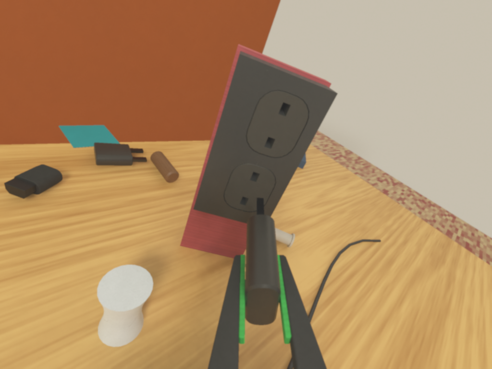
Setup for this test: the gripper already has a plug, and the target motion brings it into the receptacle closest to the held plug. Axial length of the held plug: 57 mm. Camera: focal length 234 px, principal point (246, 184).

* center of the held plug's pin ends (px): (259, 213)
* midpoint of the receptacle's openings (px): (249, 189)
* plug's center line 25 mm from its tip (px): (260, 247)
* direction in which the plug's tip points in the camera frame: [0.03, -0.64, 0.77]
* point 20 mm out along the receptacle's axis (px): (249, 207)
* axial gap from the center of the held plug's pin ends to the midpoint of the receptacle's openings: 23.7 mm
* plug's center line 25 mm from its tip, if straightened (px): (261, 243)
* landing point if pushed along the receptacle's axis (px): (257, 192)

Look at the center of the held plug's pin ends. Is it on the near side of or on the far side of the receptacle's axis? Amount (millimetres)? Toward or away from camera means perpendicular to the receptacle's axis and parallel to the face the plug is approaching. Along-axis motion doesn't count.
far side, 2.7 mm

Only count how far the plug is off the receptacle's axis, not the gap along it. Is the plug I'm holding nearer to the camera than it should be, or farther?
It's farther than it should be.

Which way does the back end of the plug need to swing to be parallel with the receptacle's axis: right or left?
right

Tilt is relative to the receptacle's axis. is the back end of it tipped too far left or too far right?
left

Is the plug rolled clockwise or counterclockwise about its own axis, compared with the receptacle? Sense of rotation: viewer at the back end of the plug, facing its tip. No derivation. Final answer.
counterclockwise

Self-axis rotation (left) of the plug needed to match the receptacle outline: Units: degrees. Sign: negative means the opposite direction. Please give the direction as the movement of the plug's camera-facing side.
-20

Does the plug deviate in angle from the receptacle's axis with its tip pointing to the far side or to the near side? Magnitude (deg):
near side, 6°
